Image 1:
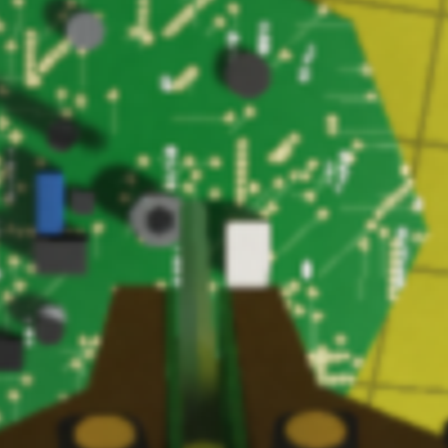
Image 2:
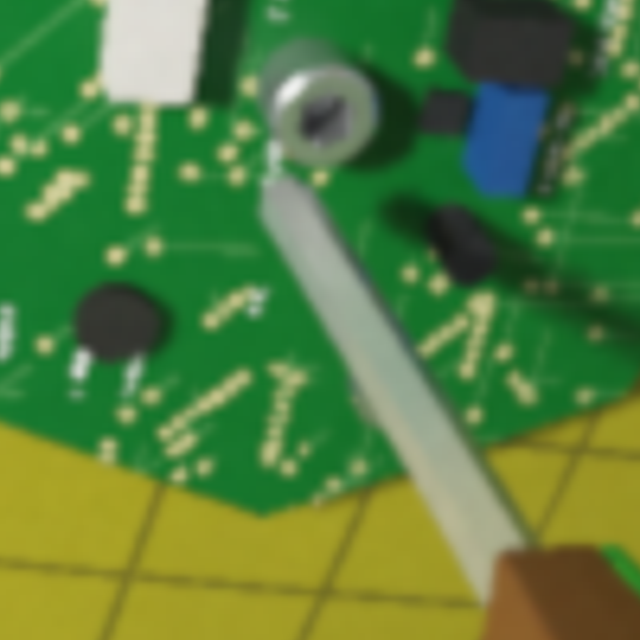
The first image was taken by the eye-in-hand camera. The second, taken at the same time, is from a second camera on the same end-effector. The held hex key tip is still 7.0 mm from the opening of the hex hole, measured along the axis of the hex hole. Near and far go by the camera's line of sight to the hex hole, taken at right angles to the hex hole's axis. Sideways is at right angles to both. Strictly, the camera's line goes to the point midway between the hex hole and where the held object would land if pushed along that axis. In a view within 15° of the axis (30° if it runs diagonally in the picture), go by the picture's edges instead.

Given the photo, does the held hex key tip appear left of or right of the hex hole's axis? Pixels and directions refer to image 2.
left
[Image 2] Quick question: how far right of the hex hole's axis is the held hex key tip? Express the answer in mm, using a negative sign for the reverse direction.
-5.8
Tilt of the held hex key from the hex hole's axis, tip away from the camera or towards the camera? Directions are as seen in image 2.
away
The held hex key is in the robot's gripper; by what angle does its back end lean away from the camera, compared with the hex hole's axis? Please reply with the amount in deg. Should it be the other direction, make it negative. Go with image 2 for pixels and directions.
-3
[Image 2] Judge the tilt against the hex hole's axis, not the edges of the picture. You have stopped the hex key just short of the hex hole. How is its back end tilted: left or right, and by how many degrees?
Right, 4°
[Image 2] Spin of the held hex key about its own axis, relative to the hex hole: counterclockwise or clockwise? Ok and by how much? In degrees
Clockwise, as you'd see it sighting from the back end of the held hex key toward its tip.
Hard to tell from this view: somewhere between 3° clockwise and 29° counterclockwise. I'd look again from closer, or from another side.
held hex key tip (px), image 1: x=192, y=210
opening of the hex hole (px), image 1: x=159, y=220
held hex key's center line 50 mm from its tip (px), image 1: x=196, y=340
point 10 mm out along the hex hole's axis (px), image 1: x=160, y=236
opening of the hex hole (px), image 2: x=326, y=120
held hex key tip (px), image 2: x=284, y=199
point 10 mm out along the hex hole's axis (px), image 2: x=360, y=181
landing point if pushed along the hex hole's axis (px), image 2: x=263, y=156
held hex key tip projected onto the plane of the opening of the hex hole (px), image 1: x=190, y=201
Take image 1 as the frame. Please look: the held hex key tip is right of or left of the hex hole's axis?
right
